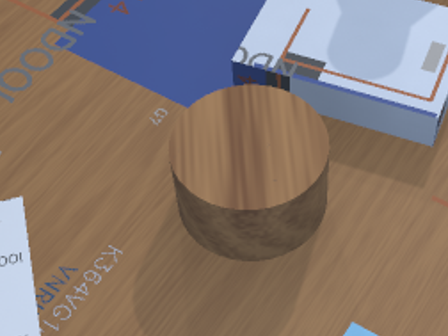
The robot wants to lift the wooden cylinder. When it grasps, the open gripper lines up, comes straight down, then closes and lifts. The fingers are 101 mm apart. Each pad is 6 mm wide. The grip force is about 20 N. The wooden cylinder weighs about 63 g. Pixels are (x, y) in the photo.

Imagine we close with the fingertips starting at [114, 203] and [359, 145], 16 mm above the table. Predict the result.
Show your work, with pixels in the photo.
Way in: clear.
The fingers overlap it by 19 mm from their tips.
Width at the pads: 61 mm
Once gripped, the pads press on it head-on.
Weight: about 63 g
Center of mass: [251, 172], 2 mm horizontally from the middle of where it's gripped
The pads can hold that.
Answer: It's held firmly, and lifts cleanly.
